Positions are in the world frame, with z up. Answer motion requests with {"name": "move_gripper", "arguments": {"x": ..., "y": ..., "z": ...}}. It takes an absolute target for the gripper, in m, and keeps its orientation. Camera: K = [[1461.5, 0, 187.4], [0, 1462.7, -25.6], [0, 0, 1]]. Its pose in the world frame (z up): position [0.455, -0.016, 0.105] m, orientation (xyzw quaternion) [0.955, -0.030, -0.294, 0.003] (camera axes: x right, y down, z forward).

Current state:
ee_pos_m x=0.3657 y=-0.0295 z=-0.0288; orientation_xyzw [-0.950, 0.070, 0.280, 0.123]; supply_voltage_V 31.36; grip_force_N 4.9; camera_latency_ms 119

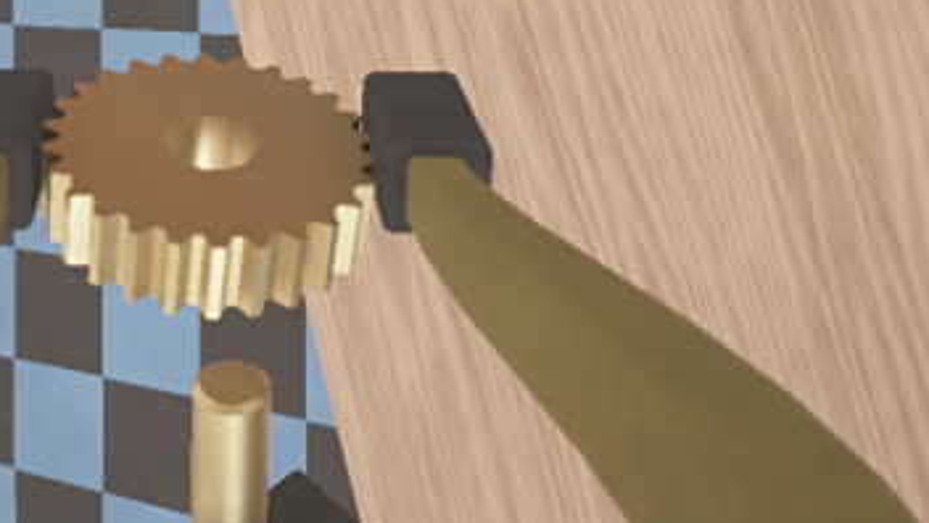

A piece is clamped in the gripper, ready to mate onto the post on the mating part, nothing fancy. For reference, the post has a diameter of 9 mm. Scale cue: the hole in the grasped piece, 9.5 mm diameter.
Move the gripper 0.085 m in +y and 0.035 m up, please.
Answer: {"name": "move_gripper", "arguments": {"x": 0.3657, "y": 0.0555, "z": 0.0062}}
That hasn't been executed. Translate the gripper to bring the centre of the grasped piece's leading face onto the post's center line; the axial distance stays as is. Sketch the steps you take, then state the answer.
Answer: Now at x=0.3657 y=-0.0295 z=-0.0288
Move by x=0.0020 y=0.0005 z=-0.0029
x: 0.3657 + 0.0020 = 0.3677
y: -0.0295 + 0.0005 = -0.0290
z: -0.0288 - 0.0029 = -0.0317
Final answer: {"name": "move_gripper", "arguments": {"x": 0.3677, "y": -0.0290, "z": -0.0317}}
